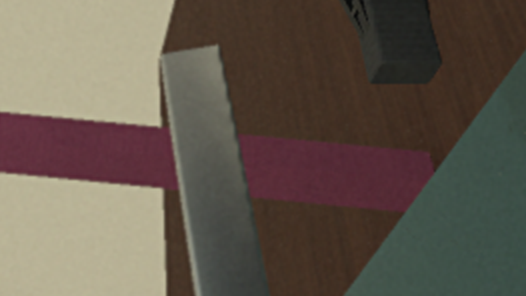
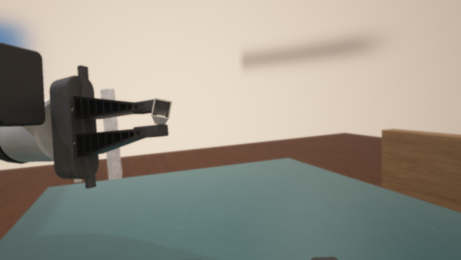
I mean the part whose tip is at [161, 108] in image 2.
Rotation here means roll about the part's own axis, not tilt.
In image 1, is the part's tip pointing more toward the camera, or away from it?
away
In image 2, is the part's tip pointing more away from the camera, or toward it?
toward
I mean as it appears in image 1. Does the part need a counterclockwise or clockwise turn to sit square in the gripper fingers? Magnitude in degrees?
15.2° clockwise
